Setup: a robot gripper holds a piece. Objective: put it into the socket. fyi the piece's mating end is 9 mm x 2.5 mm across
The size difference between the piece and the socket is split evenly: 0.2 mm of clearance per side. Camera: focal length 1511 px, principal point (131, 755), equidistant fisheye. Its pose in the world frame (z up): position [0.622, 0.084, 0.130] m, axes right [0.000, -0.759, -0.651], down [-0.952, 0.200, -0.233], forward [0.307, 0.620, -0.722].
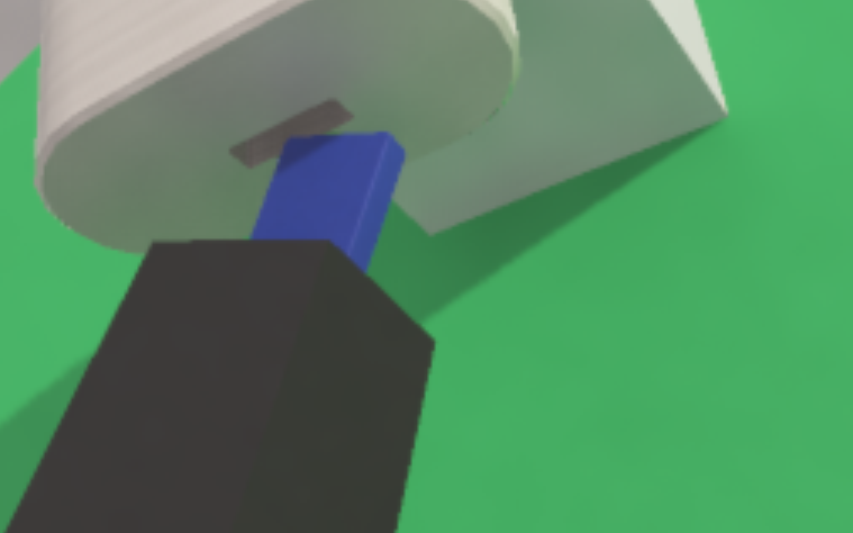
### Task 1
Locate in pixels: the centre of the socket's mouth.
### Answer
(290, 134)
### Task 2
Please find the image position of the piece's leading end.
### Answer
(346, 143)
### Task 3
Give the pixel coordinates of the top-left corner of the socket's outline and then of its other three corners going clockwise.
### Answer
(226, 150), (333, 96), (356, 118), (249, 169)
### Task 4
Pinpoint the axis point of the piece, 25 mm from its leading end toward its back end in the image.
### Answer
(231, 468)
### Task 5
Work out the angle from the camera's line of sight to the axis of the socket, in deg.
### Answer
49°
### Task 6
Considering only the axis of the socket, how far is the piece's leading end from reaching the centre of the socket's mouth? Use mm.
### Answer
3.0 mm
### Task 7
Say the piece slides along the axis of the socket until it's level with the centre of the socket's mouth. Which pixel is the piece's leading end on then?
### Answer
(342, 111)
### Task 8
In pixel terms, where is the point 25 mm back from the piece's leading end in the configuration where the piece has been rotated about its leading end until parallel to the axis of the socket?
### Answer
(374, 454)
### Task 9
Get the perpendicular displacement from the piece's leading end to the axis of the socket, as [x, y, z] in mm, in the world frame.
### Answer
[0.0, 4.3, 0.3]
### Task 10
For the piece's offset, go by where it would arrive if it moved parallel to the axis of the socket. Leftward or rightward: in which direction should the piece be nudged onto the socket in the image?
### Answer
Leftward
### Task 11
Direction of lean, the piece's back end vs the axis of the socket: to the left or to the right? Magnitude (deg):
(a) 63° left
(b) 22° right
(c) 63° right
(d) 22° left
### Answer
d
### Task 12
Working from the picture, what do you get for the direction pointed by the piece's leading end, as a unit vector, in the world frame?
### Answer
[0.91, -0.41, -0.03]
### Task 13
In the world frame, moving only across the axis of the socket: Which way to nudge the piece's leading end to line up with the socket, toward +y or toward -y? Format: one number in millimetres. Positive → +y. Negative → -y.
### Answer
4.3
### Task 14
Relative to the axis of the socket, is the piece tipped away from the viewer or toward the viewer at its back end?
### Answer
Away
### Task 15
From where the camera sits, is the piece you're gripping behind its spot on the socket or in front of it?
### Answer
In front
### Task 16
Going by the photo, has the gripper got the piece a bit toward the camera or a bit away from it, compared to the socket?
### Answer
A bit toward the camera, 2.0 mm.
